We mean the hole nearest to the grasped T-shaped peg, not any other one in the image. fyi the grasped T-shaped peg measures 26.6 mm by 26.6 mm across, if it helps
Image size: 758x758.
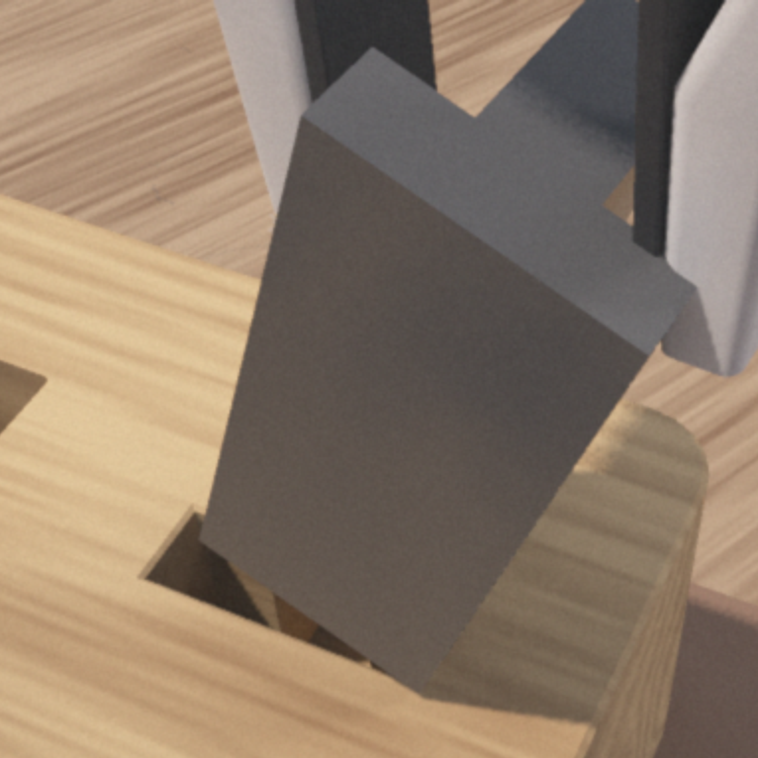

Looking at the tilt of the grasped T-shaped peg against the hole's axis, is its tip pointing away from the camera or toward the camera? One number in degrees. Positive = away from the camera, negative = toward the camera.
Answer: 13
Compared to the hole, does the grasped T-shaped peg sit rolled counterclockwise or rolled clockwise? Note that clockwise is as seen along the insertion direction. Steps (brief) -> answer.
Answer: Across its tip, its midline runs from [277, 449] to [487, 596]
Matched to the hole, that would run from [270, 458] to [493, 586]
So it's rolled about 6° clockwise
Answer: clockwise
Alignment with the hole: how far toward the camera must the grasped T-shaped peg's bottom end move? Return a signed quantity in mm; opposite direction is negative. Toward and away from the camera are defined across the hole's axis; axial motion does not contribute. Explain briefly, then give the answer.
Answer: Tip at [382, 522], hole at [327, 522]
Gap along the axis ≈ 5.7 mm
Pushed straight in, it lands at [385, 555]
Its miss has a component of 39.8 px toward the camera
Scale that way ≈ 7.4 px/mm
Offset = 39.8 / 7.4 = 5.4 mm
Answer: -5.4
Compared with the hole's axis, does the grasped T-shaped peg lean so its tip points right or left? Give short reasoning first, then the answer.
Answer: Tip at [382, 522]
50 mm back along its center line: [519, 235]
If it were straight, that would be at [343, 128]
The difference has a component of 157.1 px right
At about 13.1 px/mm, that's 157.1 / 13.1 = 12.0 mm
Its top leans asin(12.0 / 50) = 14° that way, so its tip points left
Answer: left
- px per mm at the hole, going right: 9.3
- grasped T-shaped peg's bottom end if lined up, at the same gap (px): [322, 489]
